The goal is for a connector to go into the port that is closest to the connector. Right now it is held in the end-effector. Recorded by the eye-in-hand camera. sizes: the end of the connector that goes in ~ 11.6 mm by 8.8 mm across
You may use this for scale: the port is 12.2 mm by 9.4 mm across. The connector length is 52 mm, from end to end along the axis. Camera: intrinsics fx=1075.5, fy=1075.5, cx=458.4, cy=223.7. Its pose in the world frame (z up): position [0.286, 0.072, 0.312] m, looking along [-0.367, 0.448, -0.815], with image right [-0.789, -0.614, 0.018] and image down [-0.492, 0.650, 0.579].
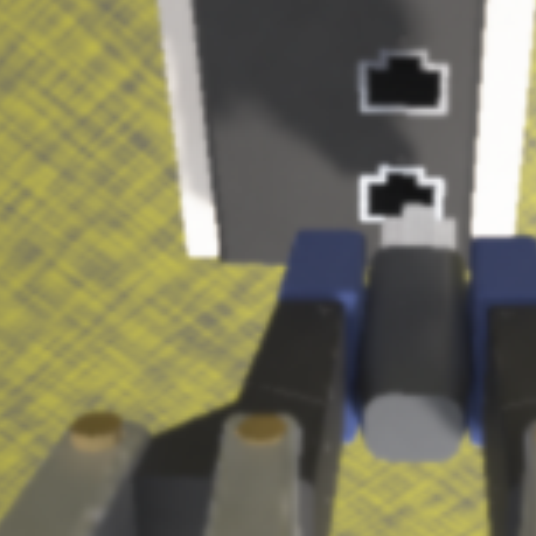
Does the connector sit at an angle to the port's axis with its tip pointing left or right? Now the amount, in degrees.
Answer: 0°
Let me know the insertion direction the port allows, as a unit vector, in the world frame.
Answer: [0.00, 0.00, -1.00]
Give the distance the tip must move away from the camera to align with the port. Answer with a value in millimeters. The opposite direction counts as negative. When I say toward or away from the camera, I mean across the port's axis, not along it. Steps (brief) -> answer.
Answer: Tip at [418, 235], port at [401, 200]
Gap along the axis ≈ 12.5 mm
Pushed straight in, it lands at [419, 193]
Its miss has a component of 7.9 px towards the camera
Scale that way ≈ 4.76 px/mm
Offset = 7.9 / 4.76 = 1.7 mm
Final answer: 1.7
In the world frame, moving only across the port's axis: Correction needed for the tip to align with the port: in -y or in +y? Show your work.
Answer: Move right ≈ -3.1 mm, along [-0.82, -0.57, 0.00]
Move away from the camera ≈ 1.7 mm, along [-0.57, 0.82, 0.00]
y: -3.1 × -0.57 + 1.7 × 0.82 = 3.2 mm
Final answer: +y
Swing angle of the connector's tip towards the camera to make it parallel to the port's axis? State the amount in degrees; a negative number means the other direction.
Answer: 9
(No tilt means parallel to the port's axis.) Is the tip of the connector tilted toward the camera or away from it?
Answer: away
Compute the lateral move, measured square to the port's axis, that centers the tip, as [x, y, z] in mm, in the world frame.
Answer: [1.6, 3.1, 0.0]
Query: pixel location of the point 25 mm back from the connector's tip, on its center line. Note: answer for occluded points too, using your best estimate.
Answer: [416, 314]
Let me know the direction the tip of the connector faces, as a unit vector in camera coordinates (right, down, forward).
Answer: [-0.02, -0.45, 0.89]
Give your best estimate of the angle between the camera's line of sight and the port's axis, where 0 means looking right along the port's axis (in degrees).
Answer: 34
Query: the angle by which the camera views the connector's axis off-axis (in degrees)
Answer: 27
